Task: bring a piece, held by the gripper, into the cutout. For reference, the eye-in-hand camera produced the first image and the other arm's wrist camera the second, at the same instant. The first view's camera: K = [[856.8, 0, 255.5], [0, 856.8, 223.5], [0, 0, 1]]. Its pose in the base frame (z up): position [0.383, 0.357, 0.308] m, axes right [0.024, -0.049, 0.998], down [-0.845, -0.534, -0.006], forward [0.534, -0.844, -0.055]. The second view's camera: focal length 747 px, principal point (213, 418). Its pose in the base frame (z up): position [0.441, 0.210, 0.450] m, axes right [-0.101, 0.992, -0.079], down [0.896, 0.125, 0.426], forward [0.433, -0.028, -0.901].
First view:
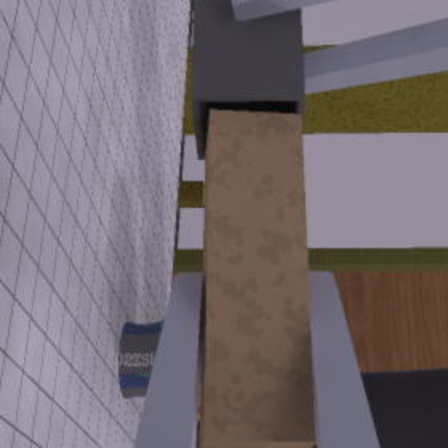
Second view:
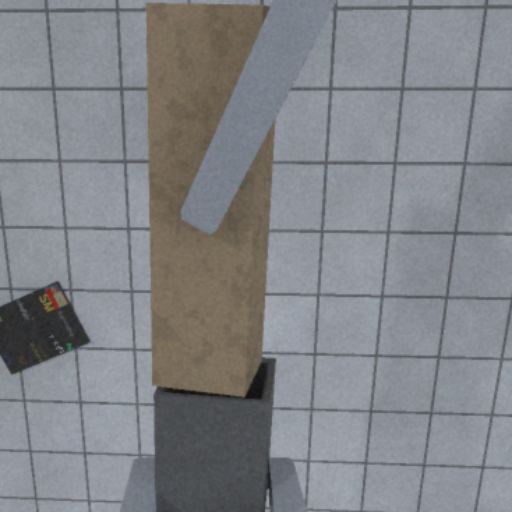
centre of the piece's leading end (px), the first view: (251, 137)
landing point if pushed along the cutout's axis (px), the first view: (251, 135)

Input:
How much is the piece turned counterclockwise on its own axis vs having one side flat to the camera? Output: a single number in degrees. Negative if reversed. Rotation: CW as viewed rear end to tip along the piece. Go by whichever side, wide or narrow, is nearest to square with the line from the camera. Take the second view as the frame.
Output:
-13
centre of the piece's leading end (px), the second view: (209, 372)
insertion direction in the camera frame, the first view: [-0.01, -0.88, 0.47]
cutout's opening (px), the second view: (218, 375)
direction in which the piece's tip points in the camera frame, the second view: [-0.02, 0.89, 0.46]
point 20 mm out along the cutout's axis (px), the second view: (220, 288)
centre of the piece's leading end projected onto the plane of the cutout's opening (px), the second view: (209, 375)
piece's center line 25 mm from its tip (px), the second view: (211, 261)
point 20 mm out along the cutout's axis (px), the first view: (249, 207)
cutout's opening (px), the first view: (248, 130)

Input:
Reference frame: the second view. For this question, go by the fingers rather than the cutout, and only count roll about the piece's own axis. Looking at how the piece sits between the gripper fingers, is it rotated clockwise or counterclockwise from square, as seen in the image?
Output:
Clockwise
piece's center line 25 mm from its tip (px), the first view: (252, 235)

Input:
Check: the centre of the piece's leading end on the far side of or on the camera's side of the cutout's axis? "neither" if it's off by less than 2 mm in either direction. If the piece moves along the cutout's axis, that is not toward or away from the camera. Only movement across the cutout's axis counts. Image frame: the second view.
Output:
neither

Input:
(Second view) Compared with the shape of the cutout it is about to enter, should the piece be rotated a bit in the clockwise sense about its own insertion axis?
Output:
No

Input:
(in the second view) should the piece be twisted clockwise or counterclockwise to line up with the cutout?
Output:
counterclockwise
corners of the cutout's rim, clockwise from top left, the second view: (180, 354), (267, 360), (261, 398), (163, 391)

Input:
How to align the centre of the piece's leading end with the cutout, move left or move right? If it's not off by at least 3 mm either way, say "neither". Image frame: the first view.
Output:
neither

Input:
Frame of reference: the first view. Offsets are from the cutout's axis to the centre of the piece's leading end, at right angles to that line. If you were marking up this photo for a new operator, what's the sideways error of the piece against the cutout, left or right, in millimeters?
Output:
Right, 0.6 mm
